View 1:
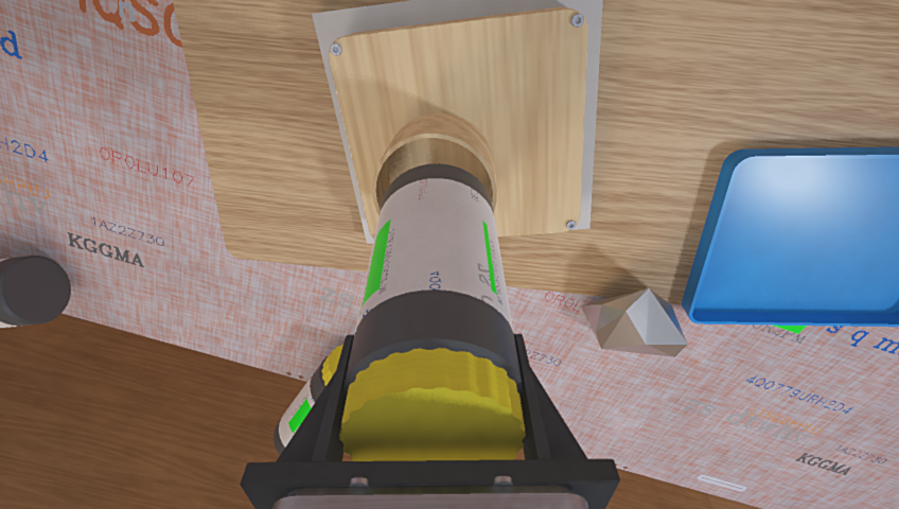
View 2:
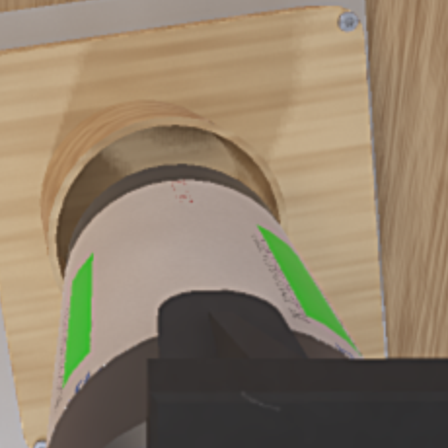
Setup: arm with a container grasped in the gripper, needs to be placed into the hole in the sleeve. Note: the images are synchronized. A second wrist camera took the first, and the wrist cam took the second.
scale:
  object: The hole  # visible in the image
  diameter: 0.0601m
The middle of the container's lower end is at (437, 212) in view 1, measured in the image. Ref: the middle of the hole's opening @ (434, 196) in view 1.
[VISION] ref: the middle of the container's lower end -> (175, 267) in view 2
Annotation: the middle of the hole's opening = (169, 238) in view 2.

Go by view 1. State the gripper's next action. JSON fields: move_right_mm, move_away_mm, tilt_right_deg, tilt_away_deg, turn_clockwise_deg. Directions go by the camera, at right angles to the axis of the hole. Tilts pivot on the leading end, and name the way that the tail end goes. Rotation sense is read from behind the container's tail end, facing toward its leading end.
{"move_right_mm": -3.2, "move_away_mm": -1.0, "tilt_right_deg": -6, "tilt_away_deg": -6, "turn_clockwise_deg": 0}
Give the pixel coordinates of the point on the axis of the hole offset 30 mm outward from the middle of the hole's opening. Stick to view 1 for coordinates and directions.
(427, 222)
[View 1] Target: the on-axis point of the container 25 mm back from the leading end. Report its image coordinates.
(436, 243)
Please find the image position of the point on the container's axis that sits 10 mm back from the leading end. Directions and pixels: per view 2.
(179, 283)
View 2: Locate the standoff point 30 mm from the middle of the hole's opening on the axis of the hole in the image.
(196, 274)
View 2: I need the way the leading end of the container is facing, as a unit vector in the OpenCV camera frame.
[0.02, -0.28, 0.96]
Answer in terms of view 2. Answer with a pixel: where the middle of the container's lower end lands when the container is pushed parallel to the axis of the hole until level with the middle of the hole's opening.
(163, 249)
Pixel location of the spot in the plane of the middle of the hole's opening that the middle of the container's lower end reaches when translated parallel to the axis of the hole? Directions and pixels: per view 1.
(439, 199)
